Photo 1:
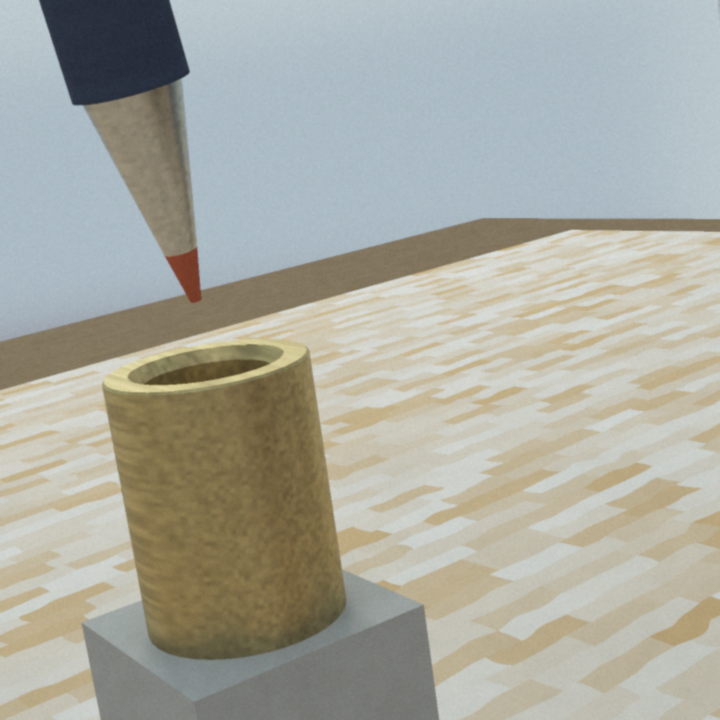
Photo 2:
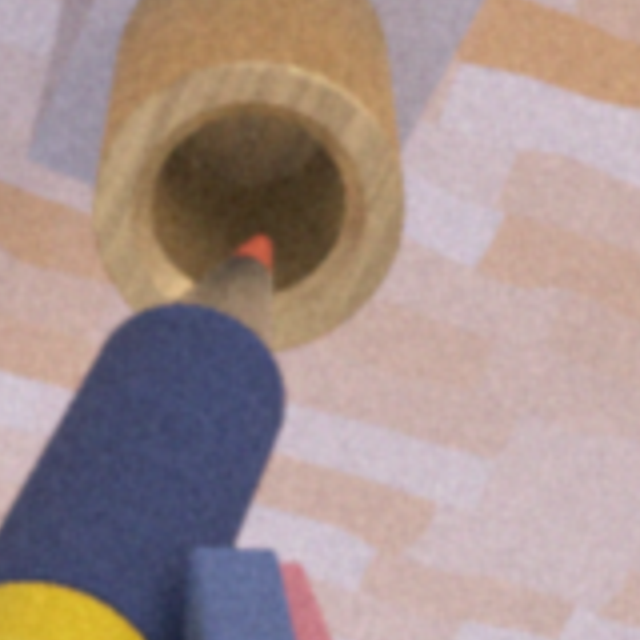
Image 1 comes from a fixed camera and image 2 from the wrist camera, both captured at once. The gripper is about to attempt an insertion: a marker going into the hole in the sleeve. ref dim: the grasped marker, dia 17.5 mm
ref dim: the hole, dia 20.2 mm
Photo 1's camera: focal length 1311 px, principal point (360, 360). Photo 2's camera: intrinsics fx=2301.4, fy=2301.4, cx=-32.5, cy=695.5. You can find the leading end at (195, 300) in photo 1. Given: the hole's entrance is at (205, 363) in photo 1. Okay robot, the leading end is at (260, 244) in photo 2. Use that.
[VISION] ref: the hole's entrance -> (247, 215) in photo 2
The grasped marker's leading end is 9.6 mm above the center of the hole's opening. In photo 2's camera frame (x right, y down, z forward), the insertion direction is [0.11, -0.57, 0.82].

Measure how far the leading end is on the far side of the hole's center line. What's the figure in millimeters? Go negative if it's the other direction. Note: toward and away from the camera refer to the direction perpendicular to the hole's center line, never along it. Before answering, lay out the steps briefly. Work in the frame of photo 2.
Photo 2: leading end at (260, 244), hole at (247, 215)
Photo 1: leading end at (195, 300), hole at (205, 363)
Let g be the gap along the axis, d the offset away from photo 2's camera, and s the offset to the right in photo 2
s ≈ 1.4 mm
In photo 2 it looks 2.8 mm out along the axis: 0.39 g + 0.92 d - 0.01 s = 2.8
In photo 1 it looks 9.8 mm out along the axis: 0.98 g - 0.13 d + 0.16 s = 9.8
Solving: g = 9.6 mm, d = -1.0 mm
Final answer: -1.0

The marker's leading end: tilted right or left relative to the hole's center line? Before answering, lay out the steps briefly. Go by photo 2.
Leading end at (260, 244)
50 mm back along its center line: (144, 485)
If it were straight, that would be at (258, 494)
The difference has a component of 113.8 px left
At about 12.32 px/mm, that's 113.8 / 12.32 = 9.2 mm
Its tail end leans asin(9.2 / 50) = 11° that way, so its leading end points right
Final answer: Right
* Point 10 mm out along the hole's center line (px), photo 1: (195, 300)
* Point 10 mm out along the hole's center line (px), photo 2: (246, 255)
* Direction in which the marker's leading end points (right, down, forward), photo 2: [0.29, -0.55, 0.78]
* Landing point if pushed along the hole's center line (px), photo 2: (261, 206)
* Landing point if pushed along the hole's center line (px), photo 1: (206, 361)

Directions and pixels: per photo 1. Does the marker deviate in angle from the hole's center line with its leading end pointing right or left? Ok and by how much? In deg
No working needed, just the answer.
7° right

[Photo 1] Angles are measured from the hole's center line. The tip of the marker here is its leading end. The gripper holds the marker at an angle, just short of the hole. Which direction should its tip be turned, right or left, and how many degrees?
Left, 7 degrees

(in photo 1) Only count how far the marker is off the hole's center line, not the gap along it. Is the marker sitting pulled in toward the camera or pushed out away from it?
Pushed out away from the camera, 1.7 mm.

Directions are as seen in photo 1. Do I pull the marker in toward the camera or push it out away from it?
Pull it in toward the camera, 1.7 mm.
